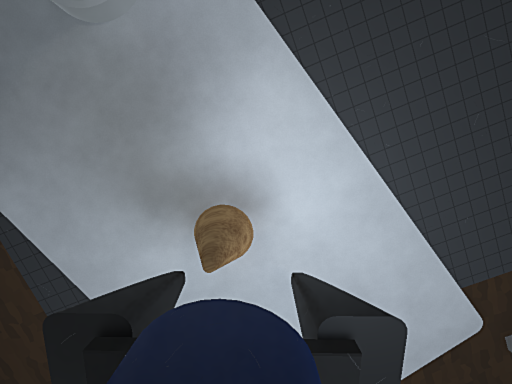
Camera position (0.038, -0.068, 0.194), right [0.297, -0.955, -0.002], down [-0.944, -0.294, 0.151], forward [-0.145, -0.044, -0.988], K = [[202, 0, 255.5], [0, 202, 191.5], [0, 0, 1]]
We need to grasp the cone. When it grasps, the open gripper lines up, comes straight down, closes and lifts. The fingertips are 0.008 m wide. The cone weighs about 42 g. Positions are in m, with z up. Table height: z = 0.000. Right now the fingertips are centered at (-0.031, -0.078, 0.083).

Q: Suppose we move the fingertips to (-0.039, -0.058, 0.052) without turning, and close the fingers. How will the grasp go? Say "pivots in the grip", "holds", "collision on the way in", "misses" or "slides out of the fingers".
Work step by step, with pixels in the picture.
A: Open fingertips: (170, 256) and (254, 257)
Their height above the table: 0.052 m
Way in: clear.
The fingers overlap it by 0.013 m from their tips.
Width at the pads: 0.018 m
Once gripped, the pads press on it about 20° from head-on.
Weight: about 42 g
Center of mass: (220, 241), 0.001 m horizontally from the middle of where it's gripped
The pads can hold that.
Answer: holds

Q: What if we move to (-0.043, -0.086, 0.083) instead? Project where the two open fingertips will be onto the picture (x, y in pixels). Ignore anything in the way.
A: (192, 298) and (296, 299)

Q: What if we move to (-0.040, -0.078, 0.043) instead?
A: (199, 259) and (278, 260)

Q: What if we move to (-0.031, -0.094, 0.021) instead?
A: (226, 243) and (296, 244)

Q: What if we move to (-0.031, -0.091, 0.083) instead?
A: (205, 283) and (310, 284)

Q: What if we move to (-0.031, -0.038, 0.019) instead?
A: (166, 224) and (236, 225)

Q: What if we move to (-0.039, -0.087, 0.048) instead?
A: (208, 264) and (289, 265)

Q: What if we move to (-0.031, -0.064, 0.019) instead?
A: (193, 232) and (263, 233)

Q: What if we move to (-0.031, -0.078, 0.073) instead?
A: (190, 268) and (288, 269)
